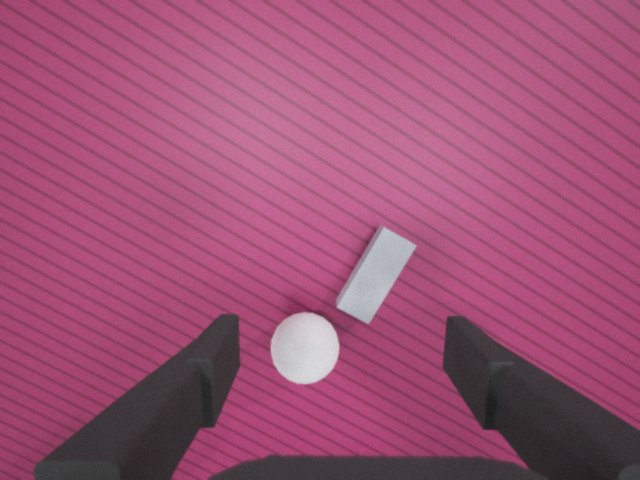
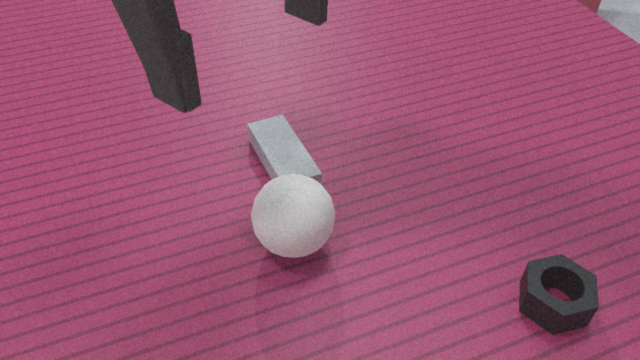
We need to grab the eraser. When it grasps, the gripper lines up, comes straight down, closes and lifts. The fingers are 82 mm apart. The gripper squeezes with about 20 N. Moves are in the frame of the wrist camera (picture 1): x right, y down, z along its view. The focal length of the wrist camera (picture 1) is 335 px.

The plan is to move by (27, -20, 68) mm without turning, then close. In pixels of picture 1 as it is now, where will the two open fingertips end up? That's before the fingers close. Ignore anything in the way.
(312, 273) and (447, 274)

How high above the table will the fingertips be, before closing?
22 mm

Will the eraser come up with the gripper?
No
